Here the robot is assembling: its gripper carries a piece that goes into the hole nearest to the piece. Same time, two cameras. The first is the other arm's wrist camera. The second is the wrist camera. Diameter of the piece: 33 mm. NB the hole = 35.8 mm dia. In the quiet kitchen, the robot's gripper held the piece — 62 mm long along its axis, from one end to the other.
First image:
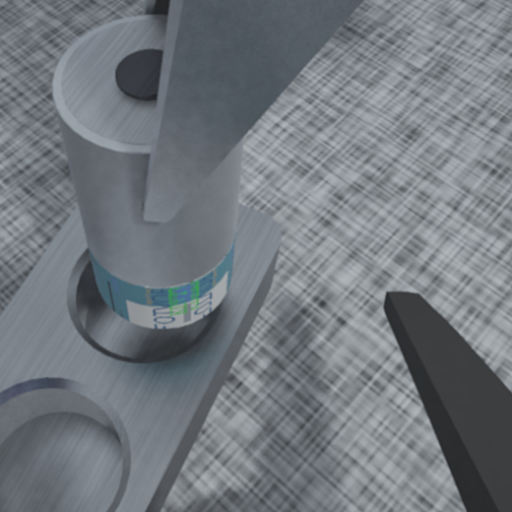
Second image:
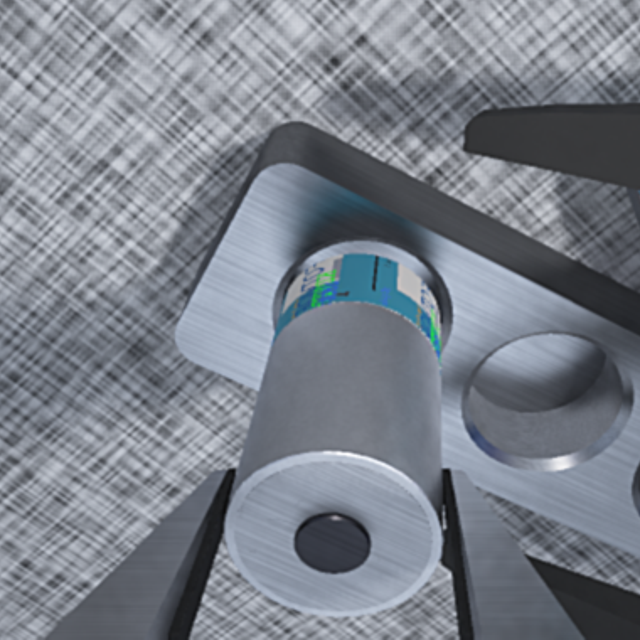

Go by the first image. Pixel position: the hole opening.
(144,289)
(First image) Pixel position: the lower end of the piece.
(163,268)
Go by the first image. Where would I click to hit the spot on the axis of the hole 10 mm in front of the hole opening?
(142,270)
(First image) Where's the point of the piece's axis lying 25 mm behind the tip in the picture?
(159,206)
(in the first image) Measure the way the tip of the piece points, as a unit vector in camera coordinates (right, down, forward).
[0.02, 0.55, 0.84]
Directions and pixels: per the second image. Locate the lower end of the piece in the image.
(360,322)
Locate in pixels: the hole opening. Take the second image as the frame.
(362,317)
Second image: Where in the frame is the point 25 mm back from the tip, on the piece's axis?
(351,395)
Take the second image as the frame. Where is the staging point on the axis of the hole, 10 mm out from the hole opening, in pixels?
(361,342)
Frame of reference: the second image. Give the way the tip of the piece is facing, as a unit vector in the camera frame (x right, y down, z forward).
[0.04, -0.45, 0.89]
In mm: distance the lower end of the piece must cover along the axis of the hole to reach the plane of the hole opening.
10 mm
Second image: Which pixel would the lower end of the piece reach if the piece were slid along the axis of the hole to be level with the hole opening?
(361,296)
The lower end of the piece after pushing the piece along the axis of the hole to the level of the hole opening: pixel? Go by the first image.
(165,288)
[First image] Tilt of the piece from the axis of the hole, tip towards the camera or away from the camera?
Towards
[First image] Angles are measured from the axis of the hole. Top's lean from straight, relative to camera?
2° away from the camera.
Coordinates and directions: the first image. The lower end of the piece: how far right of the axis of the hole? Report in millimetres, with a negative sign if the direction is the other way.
5
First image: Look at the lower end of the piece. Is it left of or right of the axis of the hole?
Right
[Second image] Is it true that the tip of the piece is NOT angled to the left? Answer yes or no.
yes
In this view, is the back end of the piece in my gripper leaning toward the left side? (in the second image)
Yes
